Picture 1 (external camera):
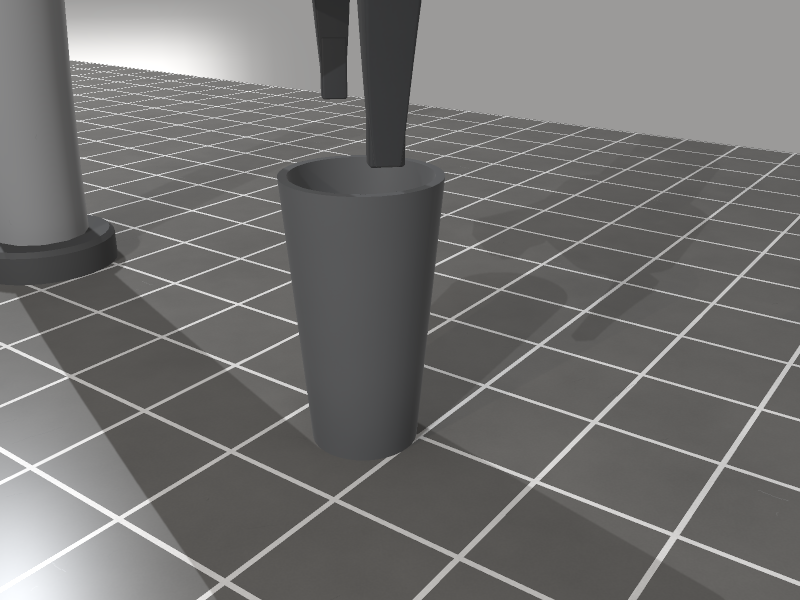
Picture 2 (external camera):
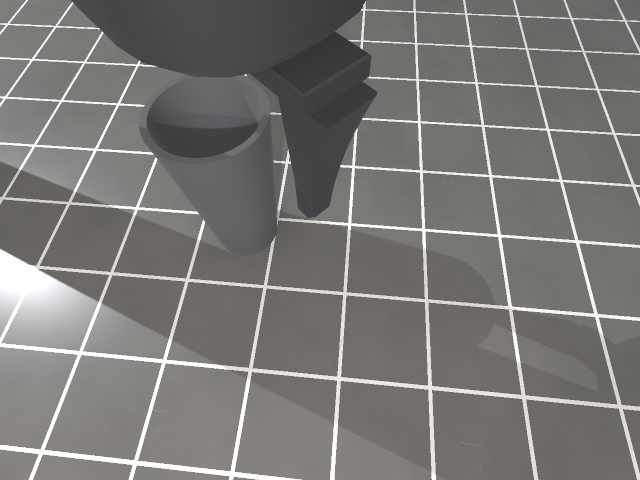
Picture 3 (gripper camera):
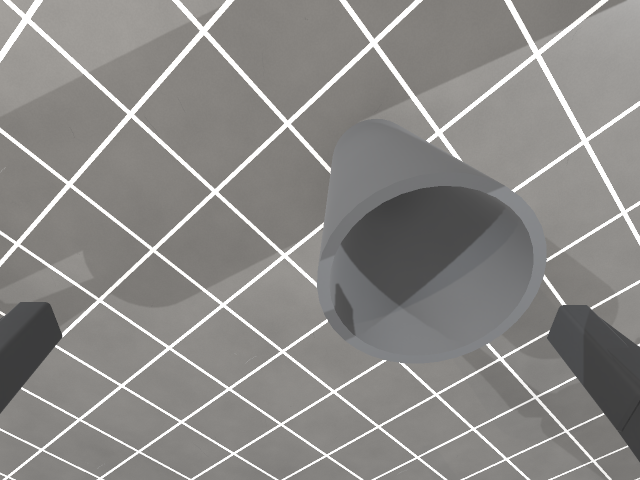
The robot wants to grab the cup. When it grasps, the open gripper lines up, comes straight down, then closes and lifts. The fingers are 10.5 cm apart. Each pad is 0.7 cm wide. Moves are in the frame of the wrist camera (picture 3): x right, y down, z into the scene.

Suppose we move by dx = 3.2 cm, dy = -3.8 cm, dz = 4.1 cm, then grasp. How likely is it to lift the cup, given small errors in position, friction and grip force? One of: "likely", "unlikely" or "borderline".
borderline

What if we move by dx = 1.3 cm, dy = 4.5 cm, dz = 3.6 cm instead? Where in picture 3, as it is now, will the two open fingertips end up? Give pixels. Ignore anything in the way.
[181, 444] and [522, 443]

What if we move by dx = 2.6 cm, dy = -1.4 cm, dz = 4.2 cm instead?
[229, 247] and [553, 250]
